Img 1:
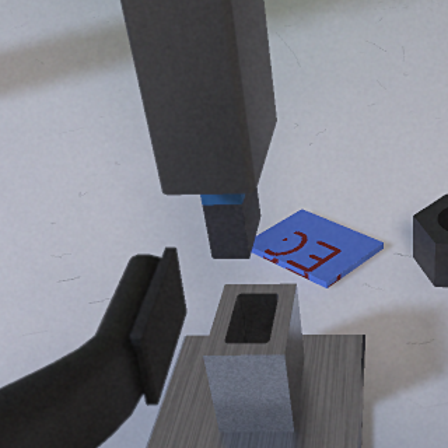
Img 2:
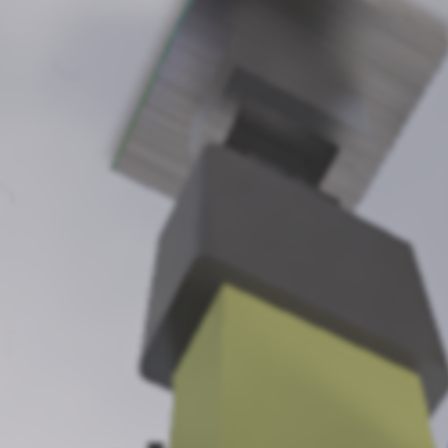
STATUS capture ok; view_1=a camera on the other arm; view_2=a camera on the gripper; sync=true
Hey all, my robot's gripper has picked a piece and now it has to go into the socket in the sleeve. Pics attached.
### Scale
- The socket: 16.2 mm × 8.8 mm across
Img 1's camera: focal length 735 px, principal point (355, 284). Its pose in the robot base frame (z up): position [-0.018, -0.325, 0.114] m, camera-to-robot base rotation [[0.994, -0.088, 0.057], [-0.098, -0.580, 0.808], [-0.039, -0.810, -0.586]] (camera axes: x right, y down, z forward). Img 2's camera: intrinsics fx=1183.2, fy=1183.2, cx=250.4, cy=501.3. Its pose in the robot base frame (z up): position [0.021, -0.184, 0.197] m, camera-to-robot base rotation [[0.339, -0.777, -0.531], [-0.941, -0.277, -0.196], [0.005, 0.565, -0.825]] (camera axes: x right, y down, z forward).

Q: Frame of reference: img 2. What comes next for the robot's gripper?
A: It's lined up and straight, so slide it straight in.
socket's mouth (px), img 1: (252, 317)
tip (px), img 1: (237, 238)
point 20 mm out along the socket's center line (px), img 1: (239, 232)
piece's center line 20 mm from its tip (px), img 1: (222, 139)
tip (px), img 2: (282, 196)
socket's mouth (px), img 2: (280, 148)
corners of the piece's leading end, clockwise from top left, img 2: (249, 152), (337, 197), (314, 238), (227, 194)
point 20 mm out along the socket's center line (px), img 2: (284, 196)
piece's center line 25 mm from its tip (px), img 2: (288, 270)
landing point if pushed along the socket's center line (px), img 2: (279, 151)
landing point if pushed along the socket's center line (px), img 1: (250, 317)
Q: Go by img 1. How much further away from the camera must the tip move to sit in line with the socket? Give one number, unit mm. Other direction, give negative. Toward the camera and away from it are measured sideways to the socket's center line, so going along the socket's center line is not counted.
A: -0.1
